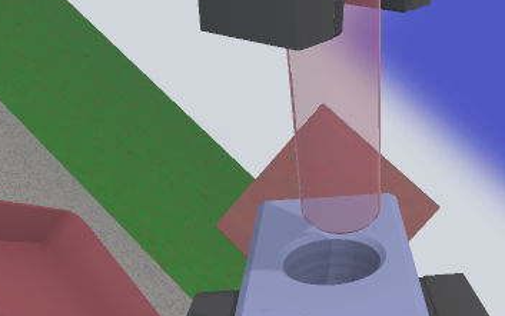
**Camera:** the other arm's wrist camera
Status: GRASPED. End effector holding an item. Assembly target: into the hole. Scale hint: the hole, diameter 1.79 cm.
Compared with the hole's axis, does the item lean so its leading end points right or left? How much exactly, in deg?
left, 1 degree
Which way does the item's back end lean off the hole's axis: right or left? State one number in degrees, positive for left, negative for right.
-1
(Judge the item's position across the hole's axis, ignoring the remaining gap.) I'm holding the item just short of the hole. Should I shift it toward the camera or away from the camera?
I should shift it away from the camera.
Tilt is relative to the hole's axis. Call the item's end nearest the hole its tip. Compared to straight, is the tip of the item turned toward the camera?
No
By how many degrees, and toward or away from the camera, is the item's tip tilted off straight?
15 degrees, away from the camera.
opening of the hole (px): (331, 256)
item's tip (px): (341, 210)
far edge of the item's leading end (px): (339, 188)
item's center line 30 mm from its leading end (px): (333, 57)
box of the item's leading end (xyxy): [305, 187, 376, 234]
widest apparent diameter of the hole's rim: 97 px
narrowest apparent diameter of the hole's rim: 47 px
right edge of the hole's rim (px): (379, 252)
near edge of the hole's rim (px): (332, 281)
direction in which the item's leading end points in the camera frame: [0.07, 0.83, 0.55]
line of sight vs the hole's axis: 61 degrees
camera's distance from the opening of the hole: 12.1 cm
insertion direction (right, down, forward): [0.08, 0.95, 0.31]
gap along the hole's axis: 10 mm
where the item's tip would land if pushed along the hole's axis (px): (344, 258)
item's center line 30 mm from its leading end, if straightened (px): (329, 41)
